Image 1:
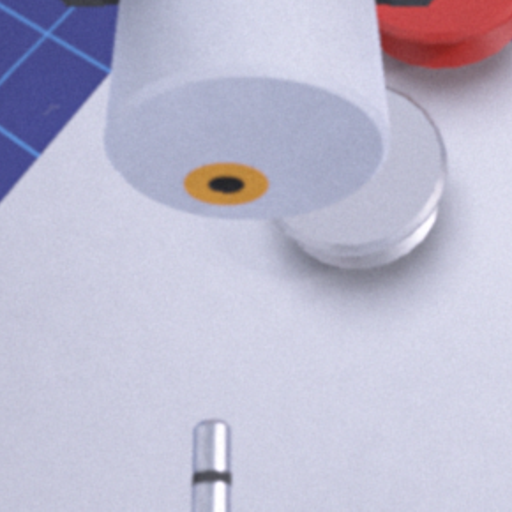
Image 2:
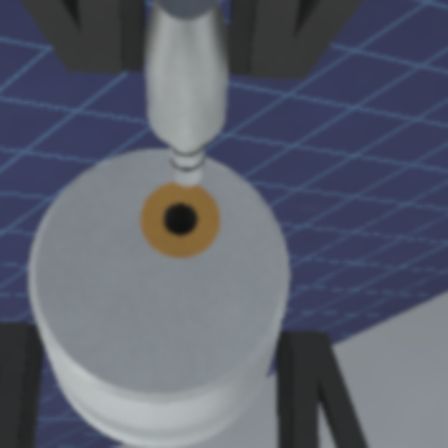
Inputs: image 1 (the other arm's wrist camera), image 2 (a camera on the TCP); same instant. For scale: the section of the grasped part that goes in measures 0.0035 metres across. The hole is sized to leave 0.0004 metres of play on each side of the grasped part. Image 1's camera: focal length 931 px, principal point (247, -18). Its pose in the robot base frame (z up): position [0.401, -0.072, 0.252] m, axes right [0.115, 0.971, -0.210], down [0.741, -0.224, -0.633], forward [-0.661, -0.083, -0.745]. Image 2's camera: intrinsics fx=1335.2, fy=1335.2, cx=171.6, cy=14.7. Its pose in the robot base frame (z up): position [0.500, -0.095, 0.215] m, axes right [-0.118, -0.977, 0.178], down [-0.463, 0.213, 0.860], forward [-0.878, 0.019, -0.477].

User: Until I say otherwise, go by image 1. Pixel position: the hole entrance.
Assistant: (226, 184)

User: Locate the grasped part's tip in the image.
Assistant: (212, 422)

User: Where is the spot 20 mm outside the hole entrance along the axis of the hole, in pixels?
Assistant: (223, 366)

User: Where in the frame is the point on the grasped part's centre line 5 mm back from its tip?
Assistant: (212, 484)

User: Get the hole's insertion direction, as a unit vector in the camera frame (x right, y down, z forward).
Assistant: [0.00, -0.75, 0.66]

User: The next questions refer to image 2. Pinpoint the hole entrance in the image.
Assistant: (180, 219)

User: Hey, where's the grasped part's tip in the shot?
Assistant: (187, 172)

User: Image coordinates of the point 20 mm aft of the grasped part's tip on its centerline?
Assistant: (186, 82)

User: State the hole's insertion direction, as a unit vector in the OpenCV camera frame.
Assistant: [0.00, 0.46, 0.89]

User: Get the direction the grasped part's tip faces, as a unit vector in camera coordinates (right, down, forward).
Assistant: [0.01, 0.50, 0.87]

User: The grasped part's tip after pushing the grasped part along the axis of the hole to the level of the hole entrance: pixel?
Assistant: (185, 252)

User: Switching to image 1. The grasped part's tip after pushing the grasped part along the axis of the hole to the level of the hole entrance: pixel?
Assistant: (218, 165)

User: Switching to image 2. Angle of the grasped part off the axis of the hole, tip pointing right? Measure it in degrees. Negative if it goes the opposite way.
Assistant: 0.5

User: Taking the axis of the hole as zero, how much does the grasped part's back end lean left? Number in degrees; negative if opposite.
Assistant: 0.5

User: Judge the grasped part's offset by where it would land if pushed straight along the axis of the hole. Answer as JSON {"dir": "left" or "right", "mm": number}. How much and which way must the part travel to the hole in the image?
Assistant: {"dir": "left", "mm": 0.7}

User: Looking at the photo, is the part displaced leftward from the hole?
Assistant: No

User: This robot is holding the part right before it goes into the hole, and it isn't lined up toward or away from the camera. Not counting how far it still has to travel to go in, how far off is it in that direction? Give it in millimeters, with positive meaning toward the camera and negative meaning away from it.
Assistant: +4.1 mm

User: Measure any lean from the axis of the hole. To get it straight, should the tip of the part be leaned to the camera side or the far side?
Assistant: Lean it 2.0° to the far side.

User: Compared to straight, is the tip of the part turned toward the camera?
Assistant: Yes
